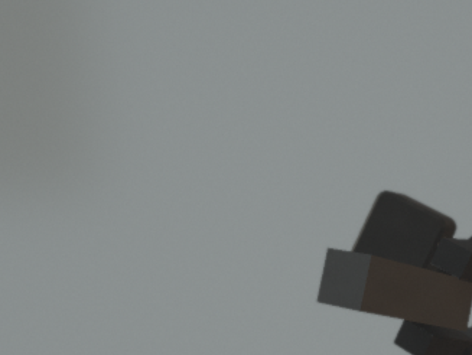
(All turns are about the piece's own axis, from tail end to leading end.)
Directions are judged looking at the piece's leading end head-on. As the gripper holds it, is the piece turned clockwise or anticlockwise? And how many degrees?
Anticlockwise, 16.1°
